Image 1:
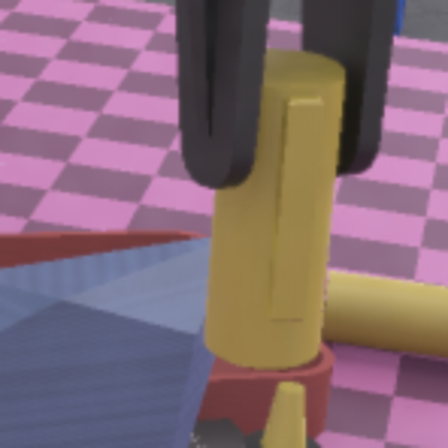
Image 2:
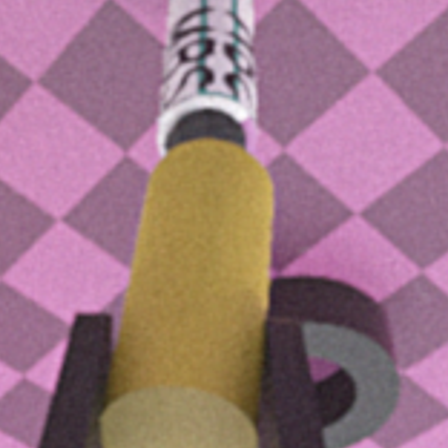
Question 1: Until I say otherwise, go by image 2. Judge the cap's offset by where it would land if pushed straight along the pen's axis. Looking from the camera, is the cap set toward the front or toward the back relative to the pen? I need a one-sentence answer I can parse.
It is set toward the front.
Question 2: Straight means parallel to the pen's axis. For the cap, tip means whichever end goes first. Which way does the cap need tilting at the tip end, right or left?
Left
